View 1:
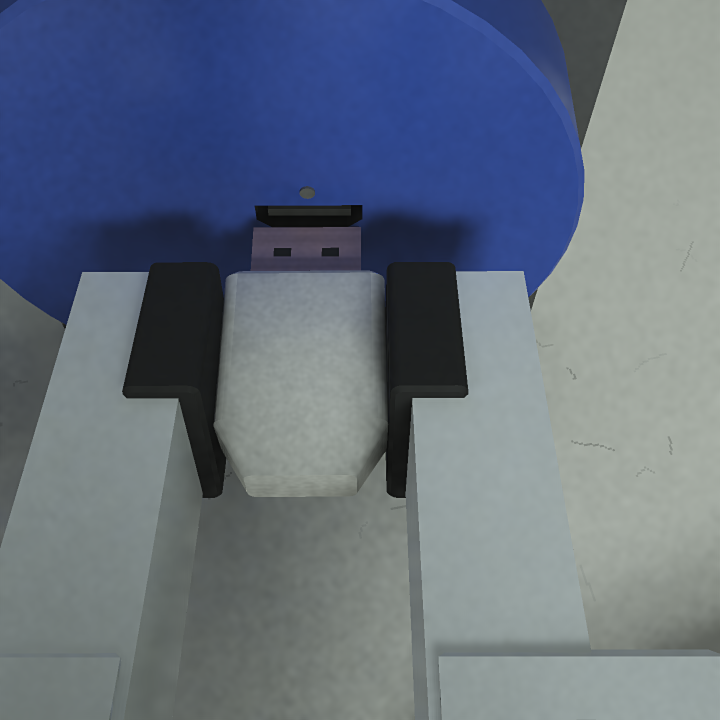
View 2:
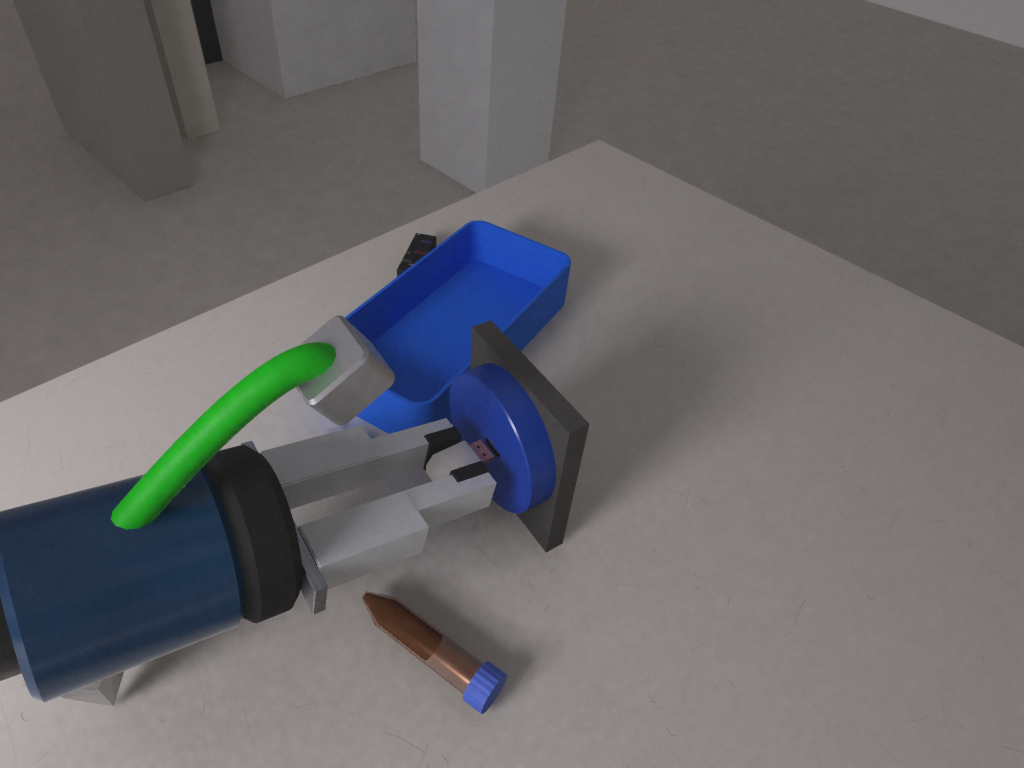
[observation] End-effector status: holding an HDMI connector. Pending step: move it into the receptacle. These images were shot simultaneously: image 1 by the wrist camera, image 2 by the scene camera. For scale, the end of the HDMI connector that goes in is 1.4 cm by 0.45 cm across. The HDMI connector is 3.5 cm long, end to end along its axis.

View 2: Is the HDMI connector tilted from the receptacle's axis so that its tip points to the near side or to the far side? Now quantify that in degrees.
0°
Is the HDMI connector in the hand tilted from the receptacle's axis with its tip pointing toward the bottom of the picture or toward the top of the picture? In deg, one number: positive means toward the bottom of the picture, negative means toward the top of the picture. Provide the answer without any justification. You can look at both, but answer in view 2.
0
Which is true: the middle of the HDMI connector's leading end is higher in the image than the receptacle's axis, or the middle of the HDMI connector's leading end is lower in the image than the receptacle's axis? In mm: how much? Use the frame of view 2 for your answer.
0 mm
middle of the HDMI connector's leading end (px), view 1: [308, 236]
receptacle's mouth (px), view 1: [309, 216]
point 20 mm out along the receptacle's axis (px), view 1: [305, 344]
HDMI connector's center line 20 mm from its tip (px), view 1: [304, 367]
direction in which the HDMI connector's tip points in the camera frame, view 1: [-0.01, -0.87, 0.50]
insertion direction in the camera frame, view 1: [0.00, -0.87, 0.50]
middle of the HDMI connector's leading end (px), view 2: [487, 450]
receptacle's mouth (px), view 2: [492, 448]
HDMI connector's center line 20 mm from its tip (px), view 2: [456, 464]
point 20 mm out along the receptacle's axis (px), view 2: [461, 462]
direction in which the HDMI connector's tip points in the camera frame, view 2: [0.83, -0.35, 0.44]
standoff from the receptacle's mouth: 3 mm
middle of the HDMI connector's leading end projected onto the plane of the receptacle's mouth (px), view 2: [492, 447]
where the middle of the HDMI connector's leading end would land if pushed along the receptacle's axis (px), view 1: [308, 216]
